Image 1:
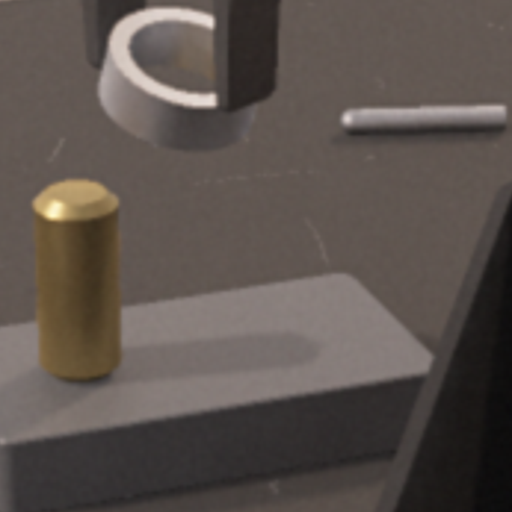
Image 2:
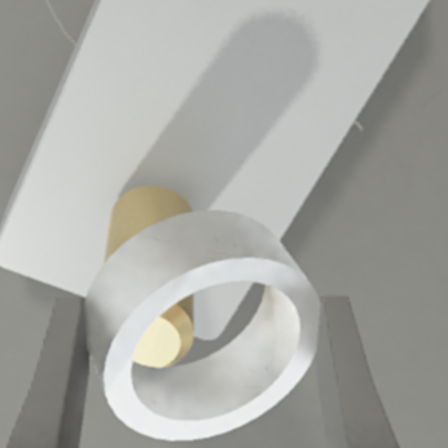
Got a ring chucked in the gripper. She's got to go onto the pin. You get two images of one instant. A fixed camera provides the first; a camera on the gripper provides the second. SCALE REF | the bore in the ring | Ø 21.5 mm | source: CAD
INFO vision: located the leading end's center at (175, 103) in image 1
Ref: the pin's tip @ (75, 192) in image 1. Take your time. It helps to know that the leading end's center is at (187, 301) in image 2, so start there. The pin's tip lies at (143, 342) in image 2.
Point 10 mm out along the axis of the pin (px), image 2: (139, 389)
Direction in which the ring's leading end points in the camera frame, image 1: [-0.16, 0.78, 0.61]
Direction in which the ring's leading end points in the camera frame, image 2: [-0.37, -0.56, 0.74]
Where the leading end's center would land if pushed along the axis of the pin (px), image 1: (177, 173)

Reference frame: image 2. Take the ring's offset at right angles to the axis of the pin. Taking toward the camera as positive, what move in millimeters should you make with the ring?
-19 mm

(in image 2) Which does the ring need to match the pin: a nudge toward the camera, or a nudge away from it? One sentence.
It needs a nudge away from the camera.

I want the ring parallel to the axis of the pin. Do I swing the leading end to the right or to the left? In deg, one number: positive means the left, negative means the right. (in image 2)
-20

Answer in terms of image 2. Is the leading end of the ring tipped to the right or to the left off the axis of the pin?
Left
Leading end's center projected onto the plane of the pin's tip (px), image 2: (188, 241)
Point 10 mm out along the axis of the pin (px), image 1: (74, 139)
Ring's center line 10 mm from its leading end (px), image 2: (216, 352)
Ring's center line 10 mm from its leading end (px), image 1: (187, 58)
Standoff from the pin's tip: 13 mm

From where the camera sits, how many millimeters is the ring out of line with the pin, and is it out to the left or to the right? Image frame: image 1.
18 mm, to the right

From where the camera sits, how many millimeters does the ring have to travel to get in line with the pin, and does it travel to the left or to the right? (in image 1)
18 mm, to the left
